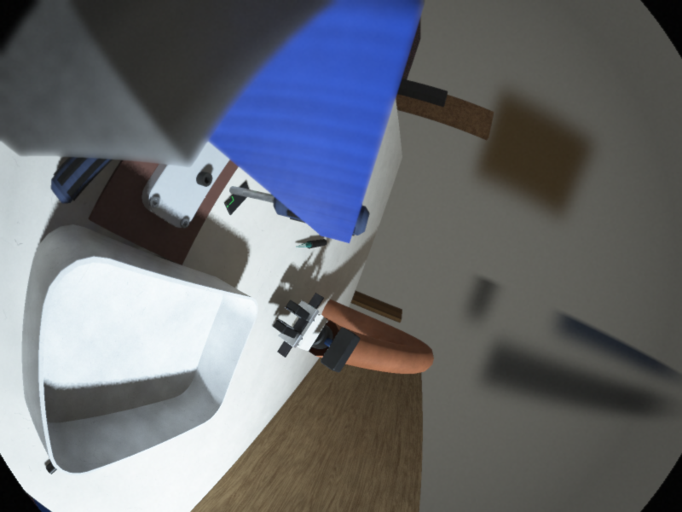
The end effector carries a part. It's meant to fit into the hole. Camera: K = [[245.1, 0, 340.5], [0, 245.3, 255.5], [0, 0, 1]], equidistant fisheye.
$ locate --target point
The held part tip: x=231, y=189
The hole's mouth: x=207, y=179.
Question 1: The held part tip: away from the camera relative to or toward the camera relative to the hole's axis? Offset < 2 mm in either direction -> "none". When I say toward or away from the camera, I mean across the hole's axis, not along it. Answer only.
Away
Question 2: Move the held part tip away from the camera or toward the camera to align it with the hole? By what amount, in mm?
Toward, 3.1 mm
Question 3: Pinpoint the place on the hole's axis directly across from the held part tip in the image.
x=228, y=186
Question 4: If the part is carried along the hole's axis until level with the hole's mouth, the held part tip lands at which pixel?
x=209, y=182
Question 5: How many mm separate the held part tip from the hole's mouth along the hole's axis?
20.6 mm
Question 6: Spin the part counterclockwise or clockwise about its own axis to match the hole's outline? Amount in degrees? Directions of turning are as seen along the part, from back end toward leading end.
Can't tell exactly from this view: probably between 13° clockwise and 32° counterclockwise. A closer look or another angle would help.
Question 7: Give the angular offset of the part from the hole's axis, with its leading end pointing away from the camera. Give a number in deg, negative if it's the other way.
-9
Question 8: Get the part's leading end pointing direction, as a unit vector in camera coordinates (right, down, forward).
[-0.96, -0.27, 0.07]
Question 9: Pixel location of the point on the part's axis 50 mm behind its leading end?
x=306, y=206
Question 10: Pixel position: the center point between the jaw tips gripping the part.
x=340, y=220
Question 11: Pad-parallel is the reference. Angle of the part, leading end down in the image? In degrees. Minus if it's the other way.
0
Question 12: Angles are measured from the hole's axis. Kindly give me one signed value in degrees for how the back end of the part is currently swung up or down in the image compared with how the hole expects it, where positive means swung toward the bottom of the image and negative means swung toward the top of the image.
-5°
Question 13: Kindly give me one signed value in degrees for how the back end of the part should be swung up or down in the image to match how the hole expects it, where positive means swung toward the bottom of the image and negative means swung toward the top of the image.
+5°
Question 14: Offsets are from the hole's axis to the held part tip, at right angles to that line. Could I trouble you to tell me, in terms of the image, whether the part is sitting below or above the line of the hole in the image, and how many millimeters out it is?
Below, 1.3 mm
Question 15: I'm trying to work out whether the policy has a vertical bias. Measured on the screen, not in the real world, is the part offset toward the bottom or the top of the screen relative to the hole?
Bottom
